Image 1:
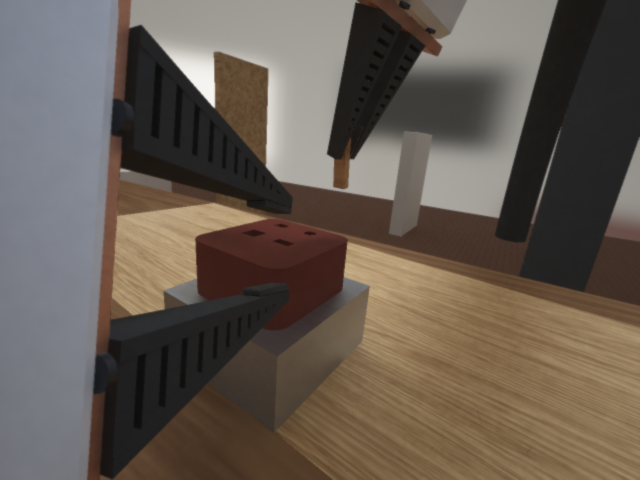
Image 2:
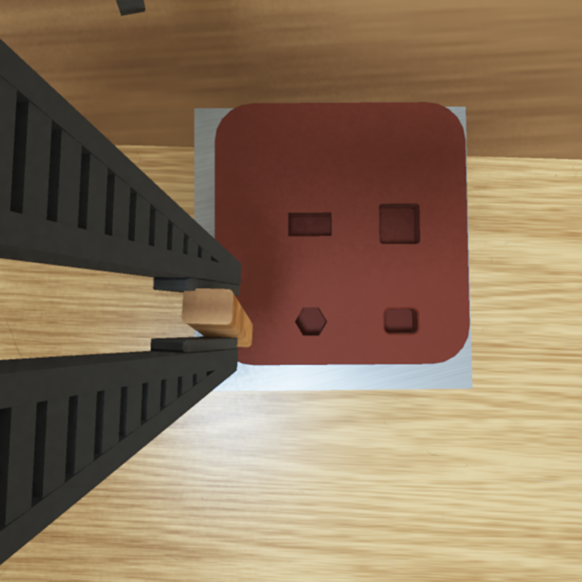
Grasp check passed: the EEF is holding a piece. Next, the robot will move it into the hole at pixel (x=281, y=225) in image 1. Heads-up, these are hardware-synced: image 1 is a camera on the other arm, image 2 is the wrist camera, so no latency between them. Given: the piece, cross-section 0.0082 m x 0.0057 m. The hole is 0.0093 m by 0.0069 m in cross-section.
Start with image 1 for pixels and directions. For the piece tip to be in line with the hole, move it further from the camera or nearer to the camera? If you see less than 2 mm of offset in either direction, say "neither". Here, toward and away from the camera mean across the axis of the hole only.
further
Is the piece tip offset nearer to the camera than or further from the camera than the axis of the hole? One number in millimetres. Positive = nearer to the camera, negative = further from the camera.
23
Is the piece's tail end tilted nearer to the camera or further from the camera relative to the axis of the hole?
nearer
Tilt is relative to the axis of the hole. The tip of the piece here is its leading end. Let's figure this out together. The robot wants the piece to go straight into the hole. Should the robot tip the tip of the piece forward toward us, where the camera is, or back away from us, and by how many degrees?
Forward toward us, 8.0 degrees.
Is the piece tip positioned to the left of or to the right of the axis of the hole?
right
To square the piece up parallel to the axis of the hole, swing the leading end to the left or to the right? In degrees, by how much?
left, 3.5°
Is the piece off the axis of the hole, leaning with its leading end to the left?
no
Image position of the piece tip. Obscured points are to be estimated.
(340, 187)
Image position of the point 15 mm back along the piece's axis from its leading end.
(341, 162)
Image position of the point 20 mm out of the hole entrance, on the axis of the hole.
(282, 197)
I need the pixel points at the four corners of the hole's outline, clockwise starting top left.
(273, 224), (280, 223), (289, 225), (283, 227)
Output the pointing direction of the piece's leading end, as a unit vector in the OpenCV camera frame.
[-0.01, 0.91, 0.42]
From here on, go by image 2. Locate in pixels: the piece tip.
(233, 333)
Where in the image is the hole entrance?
(401, 320)
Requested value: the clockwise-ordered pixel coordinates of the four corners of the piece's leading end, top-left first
(216, 320), (252, 321), (251, 347), (214, 346)
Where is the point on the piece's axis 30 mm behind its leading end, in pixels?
(213, 312)
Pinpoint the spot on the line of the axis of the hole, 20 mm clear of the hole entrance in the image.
(417, 321)
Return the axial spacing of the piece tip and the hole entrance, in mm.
33 mm
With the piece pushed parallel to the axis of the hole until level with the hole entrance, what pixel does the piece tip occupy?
(244, 330)
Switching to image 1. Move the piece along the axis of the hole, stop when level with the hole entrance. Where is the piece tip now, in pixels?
(335, 239)
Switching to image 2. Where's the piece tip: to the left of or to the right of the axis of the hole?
left
